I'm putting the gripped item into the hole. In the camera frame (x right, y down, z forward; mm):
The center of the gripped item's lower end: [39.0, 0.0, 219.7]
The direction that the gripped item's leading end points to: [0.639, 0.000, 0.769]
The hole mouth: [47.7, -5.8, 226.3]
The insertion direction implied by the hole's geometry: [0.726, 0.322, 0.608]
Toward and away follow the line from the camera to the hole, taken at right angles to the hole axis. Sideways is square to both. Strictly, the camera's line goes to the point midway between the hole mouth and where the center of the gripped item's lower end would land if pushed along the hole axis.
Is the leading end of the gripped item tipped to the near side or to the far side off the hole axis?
far side
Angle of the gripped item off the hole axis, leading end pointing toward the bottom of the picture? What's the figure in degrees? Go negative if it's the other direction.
-13
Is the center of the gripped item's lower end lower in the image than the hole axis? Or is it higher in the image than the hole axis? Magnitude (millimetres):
lower, 9 mm
